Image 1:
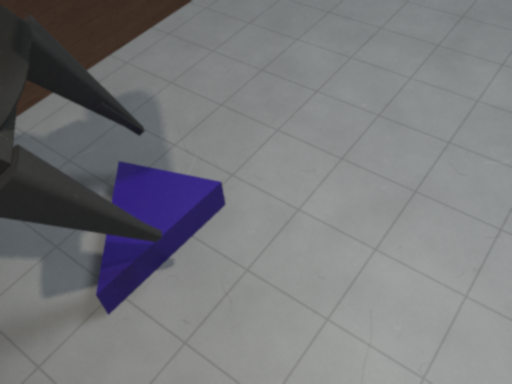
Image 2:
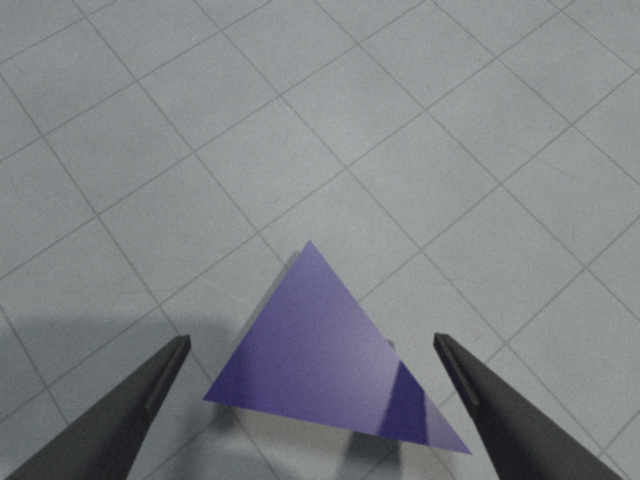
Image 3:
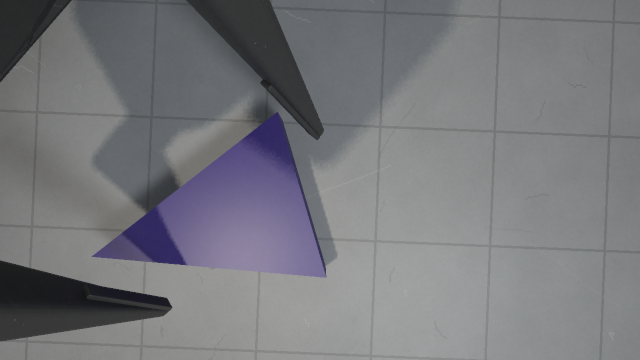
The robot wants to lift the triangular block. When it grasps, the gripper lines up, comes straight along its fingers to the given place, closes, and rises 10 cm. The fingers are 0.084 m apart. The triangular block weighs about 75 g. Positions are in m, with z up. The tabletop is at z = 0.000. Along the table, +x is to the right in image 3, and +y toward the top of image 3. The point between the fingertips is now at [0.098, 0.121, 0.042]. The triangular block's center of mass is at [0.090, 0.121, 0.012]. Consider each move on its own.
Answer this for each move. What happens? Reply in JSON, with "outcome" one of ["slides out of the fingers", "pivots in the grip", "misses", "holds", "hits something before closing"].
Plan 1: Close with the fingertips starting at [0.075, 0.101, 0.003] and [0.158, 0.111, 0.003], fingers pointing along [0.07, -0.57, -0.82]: {"outcome": "hits something before closing"}
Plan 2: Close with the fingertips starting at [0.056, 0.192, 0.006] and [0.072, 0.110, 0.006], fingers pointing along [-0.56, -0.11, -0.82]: {"outcome": "hits something before closing"}
